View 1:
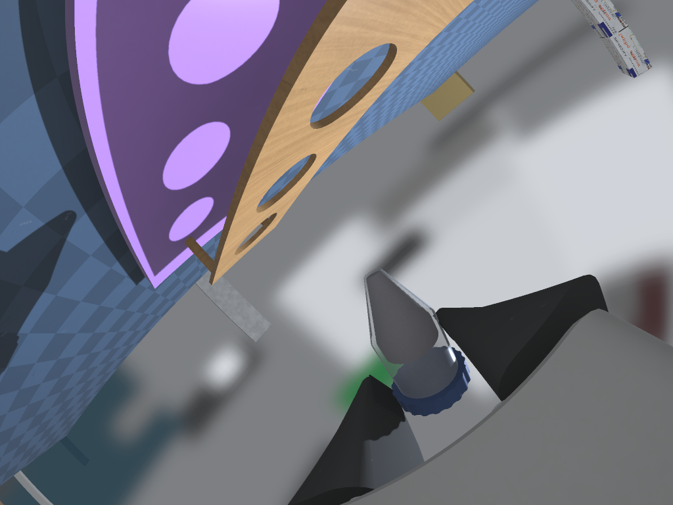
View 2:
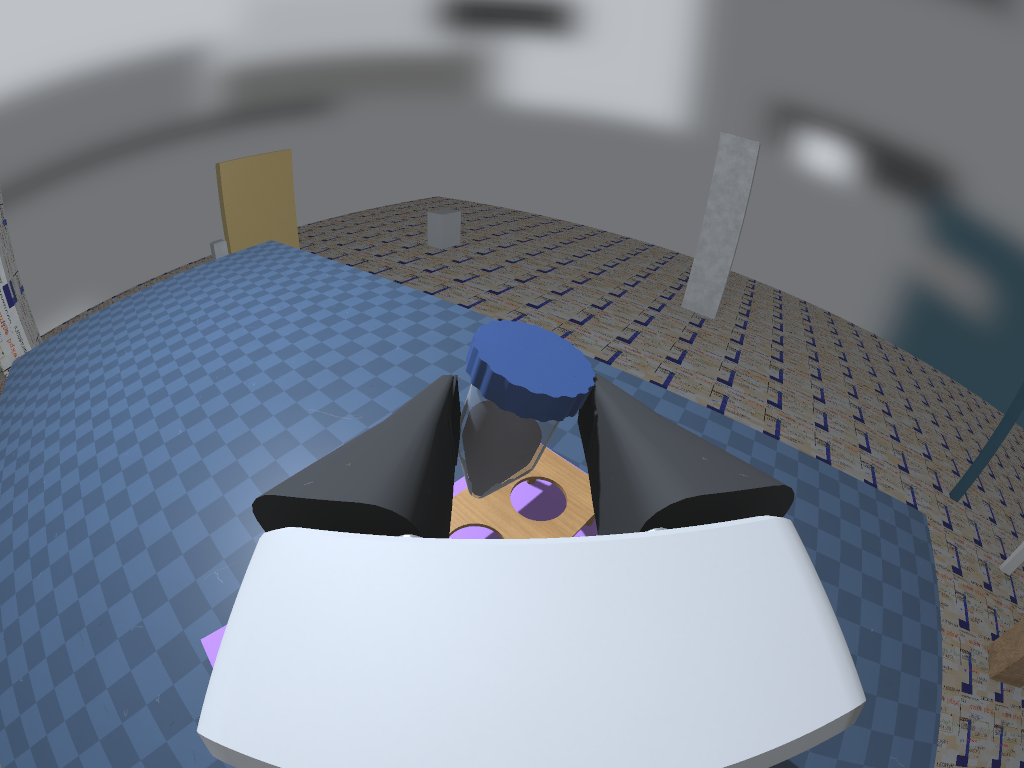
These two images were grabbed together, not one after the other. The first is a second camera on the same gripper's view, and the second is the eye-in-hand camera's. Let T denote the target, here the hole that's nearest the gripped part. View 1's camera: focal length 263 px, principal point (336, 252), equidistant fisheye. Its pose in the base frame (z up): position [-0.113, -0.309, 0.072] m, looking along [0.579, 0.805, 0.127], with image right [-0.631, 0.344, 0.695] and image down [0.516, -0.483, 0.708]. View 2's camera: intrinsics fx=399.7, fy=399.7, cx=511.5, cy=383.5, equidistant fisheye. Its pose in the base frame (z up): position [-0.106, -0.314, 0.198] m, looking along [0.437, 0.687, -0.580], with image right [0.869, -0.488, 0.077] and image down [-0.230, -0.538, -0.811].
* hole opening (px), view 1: (286, 183)
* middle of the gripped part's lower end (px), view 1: (372, 273)
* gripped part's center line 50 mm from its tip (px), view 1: (429, 377)
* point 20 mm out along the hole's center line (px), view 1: (330, 228)
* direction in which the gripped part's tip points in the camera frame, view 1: [-0.50, -0.85, -0.14]
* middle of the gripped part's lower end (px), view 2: (477, 490)
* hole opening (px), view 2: (475, 549)
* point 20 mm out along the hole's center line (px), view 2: (475, 522)
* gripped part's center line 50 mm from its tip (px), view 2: (529, 370)
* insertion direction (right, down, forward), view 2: [-0.08, 0.81, 0.58]
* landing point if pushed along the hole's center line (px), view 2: (476, 551)
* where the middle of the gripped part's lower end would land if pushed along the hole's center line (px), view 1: (285, 184)

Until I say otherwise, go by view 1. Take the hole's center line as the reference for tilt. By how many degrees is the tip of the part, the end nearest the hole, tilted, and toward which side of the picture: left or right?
14° to the right

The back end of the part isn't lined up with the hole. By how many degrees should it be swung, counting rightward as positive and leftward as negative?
+14°

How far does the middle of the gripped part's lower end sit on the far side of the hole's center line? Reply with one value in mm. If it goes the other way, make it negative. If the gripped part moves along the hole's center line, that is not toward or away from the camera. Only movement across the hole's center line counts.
-0.8

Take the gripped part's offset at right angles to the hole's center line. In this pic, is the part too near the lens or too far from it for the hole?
Too near

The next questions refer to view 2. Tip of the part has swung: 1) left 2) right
1

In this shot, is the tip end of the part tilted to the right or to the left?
It's tilted to the left.
